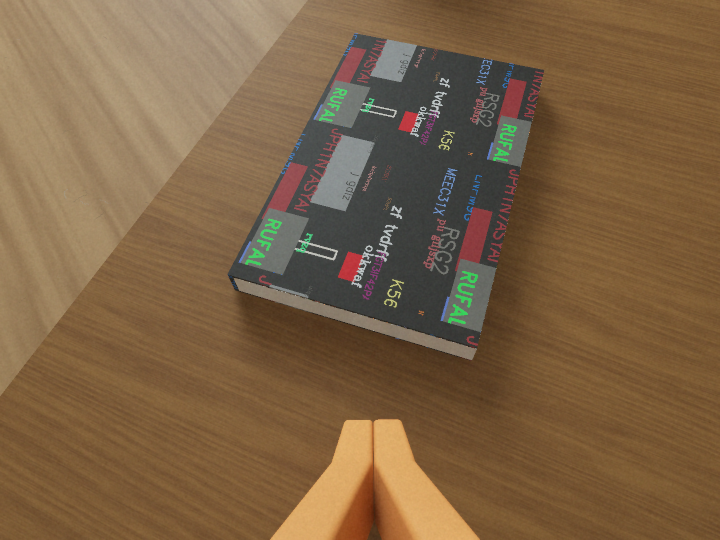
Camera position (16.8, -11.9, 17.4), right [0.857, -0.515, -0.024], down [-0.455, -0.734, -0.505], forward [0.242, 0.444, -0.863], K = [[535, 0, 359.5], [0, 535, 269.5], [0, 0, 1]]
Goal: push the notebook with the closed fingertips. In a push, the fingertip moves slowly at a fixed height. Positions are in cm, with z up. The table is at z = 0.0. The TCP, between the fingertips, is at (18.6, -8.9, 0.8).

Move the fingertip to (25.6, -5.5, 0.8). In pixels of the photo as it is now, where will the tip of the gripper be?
(488, 264)

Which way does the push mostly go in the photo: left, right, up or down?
up

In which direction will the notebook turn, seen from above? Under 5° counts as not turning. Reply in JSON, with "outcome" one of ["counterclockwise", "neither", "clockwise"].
{"outcome": "counterclockwise"}
